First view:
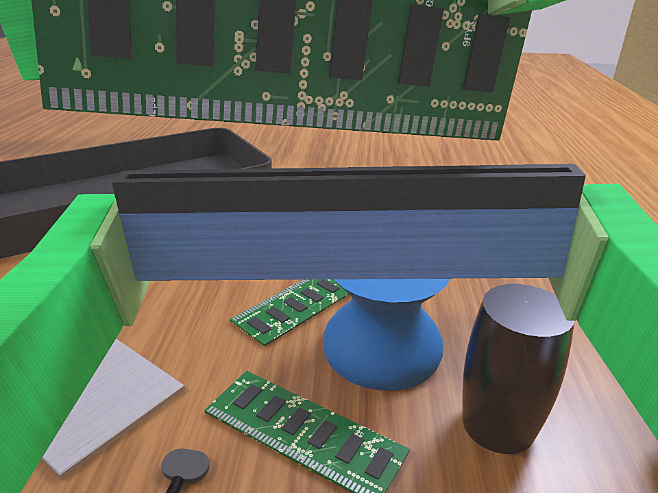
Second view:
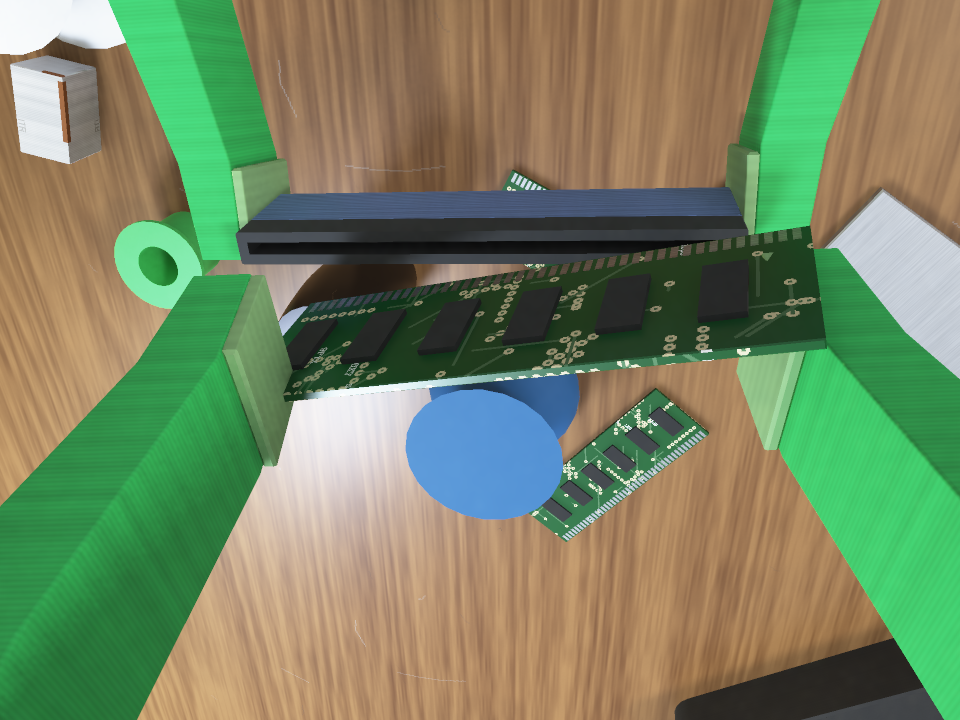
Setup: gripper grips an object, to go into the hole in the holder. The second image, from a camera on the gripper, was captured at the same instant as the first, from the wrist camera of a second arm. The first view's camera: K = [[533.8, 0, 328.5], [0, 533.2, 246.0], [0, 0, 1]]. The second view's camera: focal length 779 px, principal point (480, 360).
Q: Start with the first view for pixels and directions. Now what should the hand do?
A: Swing the object's back end 8 degrees left and 5 degrees towards the camera, pivoting on its leading end. Turn it 13 degrees clockwise, as seen from its back end. Shift the object 9.9 mm right and 1.4 mm towards the camera. Then slide it straight in.
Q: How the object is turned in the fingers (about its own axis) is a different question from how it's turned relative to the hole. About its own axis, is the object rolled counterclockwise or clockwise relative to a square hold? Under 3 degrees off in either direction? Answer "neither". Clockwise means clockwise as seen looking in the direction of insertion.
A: Counterclockwise
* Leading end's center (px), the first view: (293, 125)
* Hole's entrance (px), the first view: (344, 173)
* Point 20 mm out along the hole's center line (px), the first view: (343, 72)
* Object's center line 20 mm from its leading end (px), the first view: (303, 16)
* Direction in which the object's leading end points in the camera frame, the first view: [-0.11, 0.90, 0.41]
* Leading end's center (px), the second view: (529, 273)
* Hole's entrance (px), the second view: (480, 247)
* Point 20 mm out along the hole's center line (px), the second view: (463, 293)
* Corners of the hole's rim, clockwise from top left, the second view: (253, 242), (727, 239), (726, 253), (256, 254)
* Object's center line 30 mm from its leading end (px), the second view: (483, 374)
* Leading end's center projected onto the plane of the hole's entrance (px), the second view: (533, 251)
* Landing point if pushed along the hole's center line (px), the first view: (296, 172)
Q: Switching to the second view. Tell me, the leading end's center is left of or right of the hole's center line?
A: Right
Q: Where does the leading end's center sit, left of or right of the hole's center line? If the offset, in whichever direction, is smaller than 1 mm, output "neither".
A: Right
